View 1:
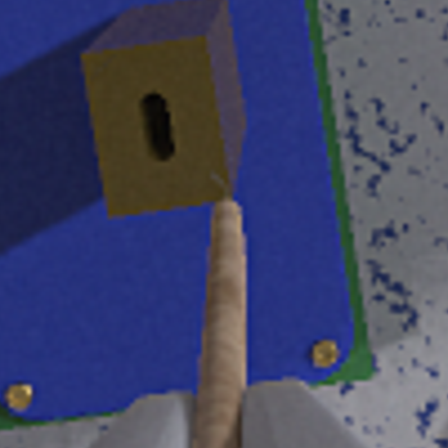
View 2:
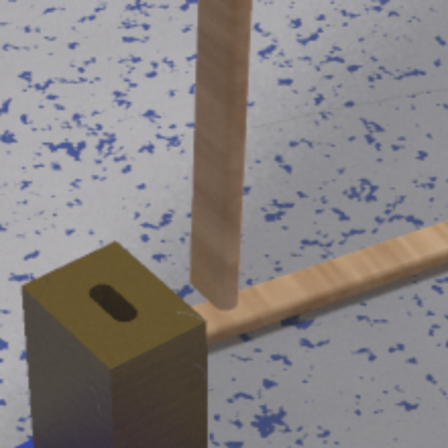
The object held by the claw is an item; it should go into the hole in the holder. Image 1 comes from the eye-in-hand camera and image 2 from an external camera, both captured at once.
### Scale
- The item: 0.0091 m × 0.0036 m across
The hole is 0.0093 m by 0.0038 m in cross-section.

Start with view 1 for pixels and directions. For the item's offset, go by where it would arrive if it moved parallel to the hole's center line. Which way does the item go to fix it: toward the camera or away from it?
Toward the camera, 9 mm.

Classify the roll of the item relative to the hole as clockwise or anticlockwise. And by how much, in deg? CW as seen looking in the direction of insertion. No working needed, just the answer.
Clockwise, 2 degrees

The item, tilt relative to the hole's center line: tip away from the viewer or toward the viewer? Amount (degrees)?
Away, 1 degree

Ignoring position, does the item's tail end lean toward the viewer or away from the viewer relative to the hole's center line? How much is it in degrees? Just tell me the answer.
Toward, 1 degree

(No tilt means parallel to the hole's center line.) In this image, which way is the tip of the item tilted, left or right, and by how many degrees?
Left, 2 degrees
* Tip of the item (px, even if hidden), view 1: x=228, y=233
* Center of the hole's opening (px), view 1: x=156, y=127
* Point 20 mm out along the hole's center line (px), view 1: x=138, y=165
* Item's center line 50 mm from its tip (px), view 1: x=223, y=404
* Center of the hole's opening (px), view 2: x=113, y=303
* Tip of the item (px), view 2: x=213, y=294
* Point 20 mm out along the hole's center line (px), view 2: x=108, y=192
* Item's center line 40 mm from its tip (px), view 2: x=222, y=51
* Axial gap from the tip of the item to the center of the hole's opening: 7 mm
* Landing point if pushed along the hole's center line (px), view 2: x=213, y=330
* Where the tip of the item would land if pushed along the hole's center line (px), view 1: x=231, y=218

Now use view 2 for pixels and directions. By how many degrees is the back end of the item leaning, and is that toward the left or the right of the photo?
2°, toward the right.

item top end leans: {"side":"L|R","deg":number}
{"side":"R","deg":2}
